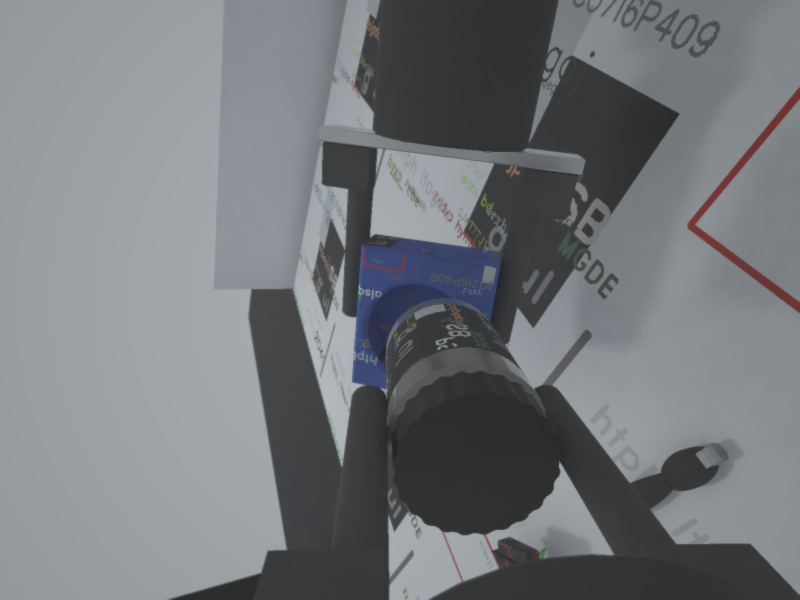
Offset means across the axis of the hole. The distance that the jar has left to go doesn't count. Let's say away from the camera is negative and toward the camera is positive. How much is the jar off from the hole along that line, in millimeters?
+6.8 mm

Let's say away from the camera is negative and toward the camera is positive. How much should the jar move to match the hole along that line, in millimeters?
-6.8 mm

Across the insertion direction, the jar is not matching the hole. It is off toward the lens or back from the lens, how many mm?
Toward the lens, 6.8 mm.

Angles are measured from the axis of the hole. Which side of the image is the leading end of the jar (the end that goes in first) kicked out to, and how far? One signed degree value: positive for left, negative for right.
12.8°

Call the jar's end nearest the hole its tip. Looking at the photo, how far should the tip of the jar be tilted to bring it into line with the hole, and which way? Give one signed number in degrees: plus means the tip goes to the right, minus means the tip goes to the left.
12.8°

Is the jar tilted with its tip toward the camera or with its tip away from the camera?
It's tilted 5.1° with its tip away from the camera.

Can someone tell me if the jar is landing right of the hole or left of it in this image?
It's landing right of it.
